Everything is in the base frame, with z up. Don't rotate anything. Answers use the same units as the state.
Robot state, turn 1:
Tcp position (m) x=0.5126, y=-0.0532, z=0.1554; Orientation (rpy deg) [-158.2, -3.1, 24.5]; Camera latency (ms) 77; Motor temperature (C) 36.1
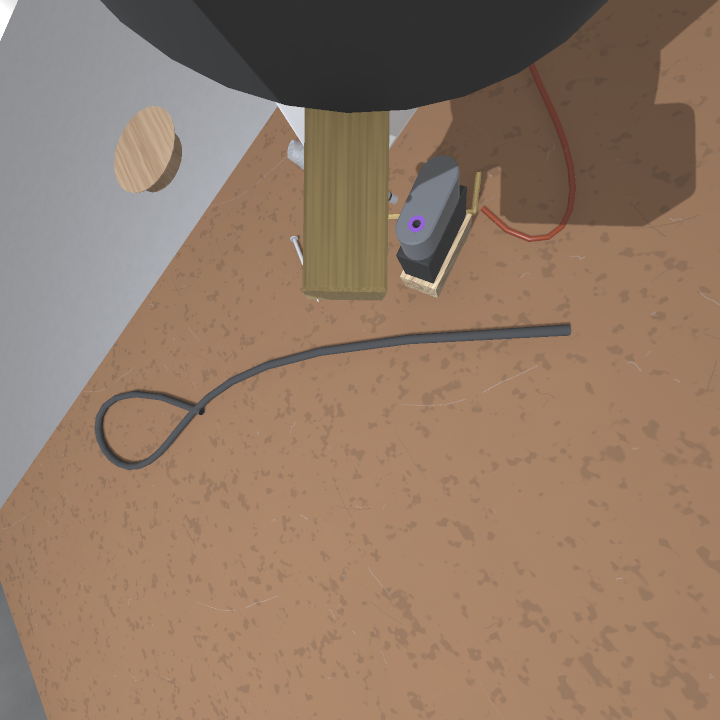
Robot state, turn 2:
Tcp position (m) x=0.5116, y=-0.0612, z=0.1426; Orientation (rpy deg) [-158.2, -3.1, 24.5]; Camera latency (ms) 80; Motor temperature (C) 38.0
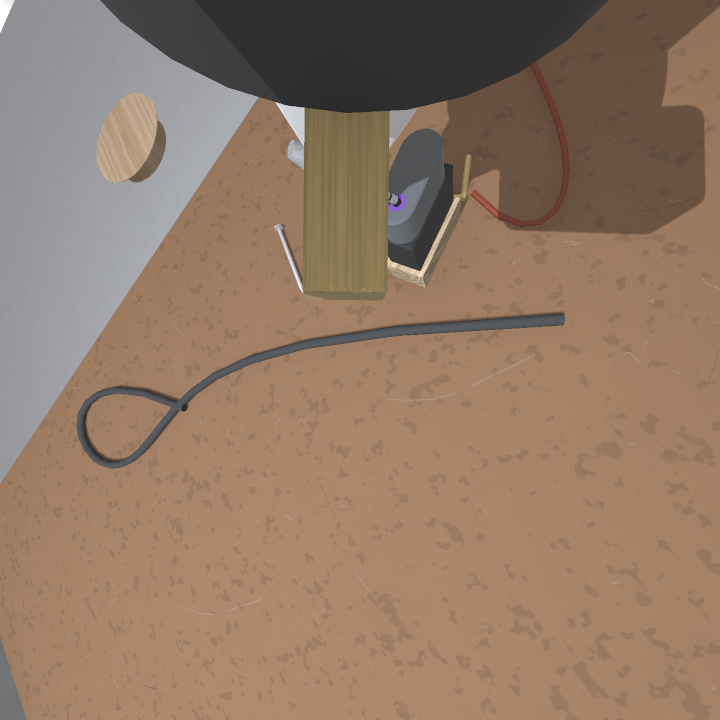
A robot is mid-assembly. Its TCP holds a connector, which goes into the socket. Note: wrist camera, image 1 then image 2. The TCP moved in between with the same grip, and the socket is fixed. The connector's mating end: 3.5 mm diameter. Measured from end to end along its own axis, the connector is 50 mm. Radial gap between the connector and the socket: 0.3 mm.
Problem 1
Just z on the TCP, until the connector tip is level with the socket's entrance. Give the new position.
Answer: x=0.5116, y=-0.0612, z=0.1409

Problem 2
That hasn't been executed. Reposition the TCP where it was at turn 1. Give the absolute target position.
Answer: x=0.5126, y=-0.0532, z=0.1554
